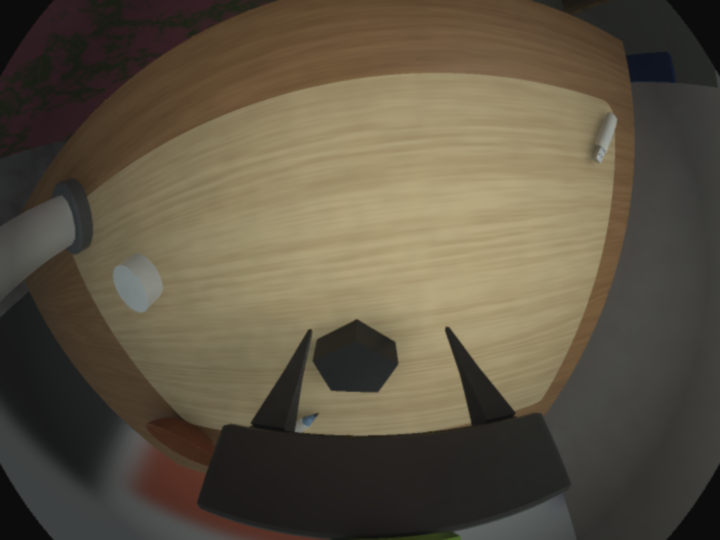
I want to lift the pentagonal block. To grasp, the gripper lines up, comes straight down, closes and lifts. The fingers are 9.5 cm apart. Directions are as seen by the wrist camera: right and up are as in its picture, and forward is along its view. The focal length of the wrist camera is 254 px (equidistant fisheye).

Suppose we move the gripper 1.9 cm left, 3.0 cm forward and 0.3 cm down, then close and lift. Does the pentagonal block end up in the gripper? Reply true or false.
false

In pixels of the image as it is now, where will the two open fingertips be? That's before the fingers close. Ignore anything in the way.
(297, 325) and (411, 324)

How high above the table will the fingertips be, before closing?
0.9 cm

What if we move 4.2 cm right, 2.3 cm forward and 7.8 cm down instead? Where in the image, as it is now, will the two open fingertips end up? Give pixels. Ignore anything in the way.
(369, 409) and (473, 400)
